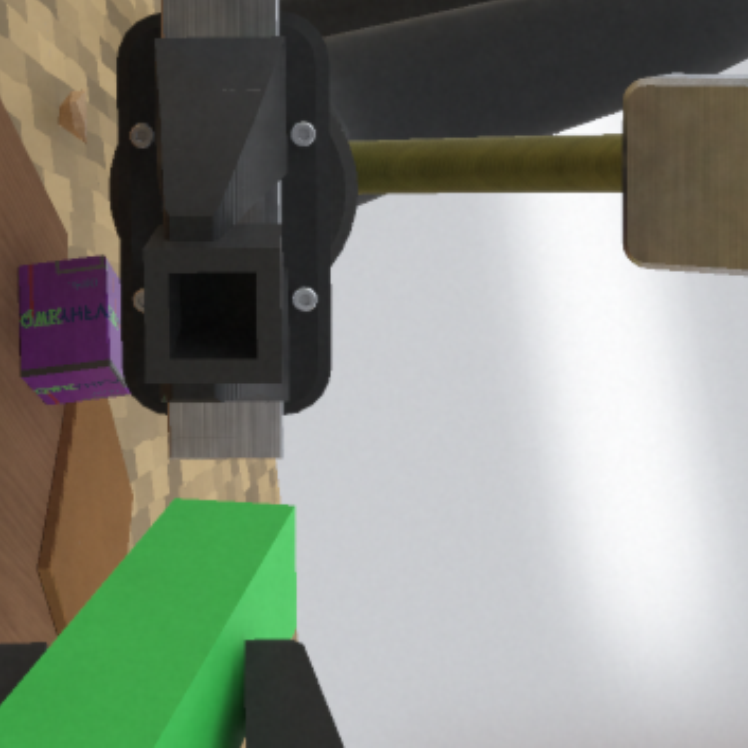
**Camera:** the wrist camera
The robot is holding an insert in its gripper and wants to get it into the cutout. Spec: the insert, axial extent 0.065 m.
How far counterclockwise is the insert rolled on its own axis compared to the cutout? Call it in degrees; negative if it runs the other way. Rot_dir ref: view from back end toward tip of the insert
0

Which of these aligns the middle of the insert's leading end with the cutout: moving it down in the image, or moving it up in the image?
Up

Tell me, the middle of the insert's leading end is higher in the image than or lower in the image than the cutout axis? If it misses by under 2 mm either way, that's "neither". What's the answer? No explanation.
Lower

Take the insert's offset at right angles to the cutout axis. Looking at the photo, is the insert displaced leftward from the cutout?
No

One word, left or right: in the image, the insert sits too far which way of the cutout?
right

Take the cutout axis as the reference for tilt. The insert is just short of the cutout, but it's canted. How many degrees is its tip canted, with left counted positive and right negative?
-11°

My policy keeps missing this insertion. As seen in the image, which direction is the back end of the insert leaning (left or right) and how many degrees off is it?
Left, 11 degrees
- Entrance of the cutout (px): (212, 316)
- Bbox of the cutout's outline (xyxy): [168, 272, 257, 359]

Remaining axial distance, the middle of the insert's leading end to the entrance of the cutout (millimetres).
Can't tell exactly from nearly end-on: probably 50 to 72 mm. A look from the side would settle it.
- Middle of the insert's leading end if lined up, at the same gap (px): (177, 449)
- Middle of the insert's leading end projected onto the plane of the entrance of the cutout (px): (253, 395)
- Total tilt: 11°
